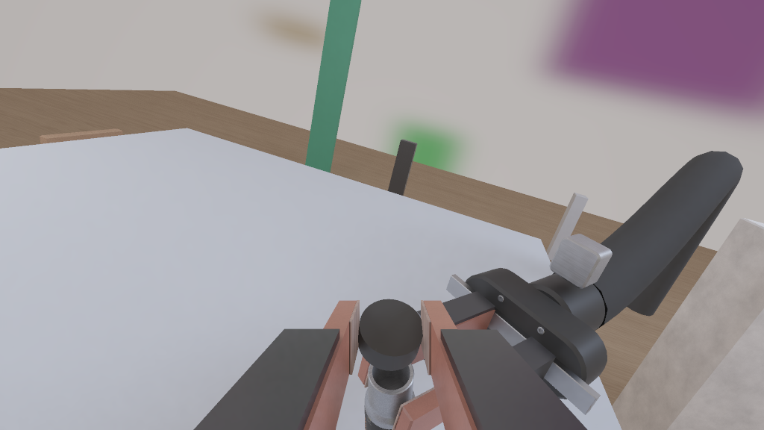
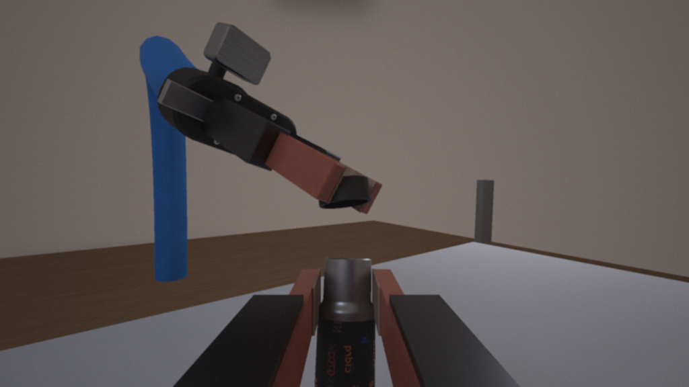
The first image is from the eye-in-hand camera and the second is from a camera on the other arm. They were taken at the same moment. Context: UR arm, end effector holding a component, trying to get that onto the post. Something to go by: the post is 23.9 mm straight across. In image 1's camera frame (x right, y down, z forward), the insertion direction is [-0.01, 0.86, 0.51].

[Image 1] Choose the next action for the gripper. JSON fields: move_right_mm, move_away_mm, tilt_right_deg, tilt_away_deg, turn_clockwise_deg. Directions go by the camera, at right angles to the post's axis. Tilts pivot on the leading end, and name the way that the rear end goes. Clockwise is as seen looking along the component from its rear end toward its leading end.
{"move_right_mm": 1.9, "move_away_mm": 4.1, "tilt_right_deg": -6, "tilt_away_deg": 7, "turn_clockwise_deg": 0}
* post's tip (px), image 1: (391, 371)
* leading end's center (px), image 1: (388, 340)
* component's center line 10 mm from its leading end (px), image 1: (391, 328)
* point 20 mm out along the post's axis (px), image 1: (392, 346)
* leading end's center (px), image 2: (345, 204)
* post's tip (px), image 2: (348, 258)
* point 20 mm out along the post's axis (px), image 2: (349, 219)
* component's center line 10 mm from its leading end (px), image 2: (343, 186)
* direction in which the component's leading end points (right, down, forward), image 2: [0.13, 0.97, -0.20]
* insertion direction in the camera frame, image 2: [-0.03, 0.98, -0.22]
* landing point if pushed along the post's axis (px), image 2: (343, 258)
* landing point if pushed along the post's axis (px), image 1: (387, 379)

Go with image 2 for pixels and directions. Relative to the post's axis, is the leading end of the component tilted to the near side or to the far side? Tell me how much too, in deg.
0.7° to the far side

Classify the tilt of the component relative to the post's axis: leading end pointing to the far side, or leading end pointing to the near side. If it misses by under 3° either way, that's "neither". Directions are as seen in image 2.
neither
